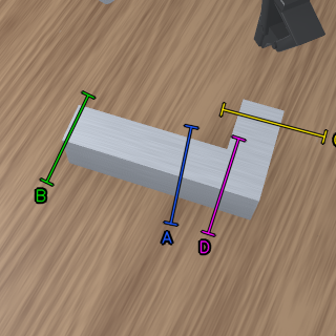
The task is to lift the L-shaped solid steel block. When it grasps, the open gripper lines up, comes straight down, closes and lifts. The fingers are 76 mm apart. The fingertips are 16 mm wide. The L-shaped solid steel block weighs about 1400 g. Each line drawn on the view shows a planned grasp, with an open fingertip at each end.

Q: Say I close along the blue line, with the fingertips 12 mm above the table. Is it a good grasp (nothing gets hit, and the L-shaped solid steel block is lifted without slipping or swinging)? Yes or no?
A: Yes
